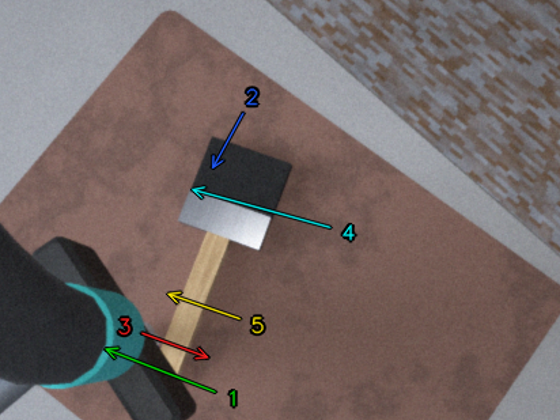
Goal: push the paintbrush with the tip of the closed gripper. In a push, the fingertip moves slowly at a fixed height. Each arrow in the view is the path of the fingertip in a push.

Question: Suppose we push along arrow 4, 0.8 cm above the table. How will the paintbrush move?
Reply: It slides, and turns counterclockwise by about 35° (seen from above).
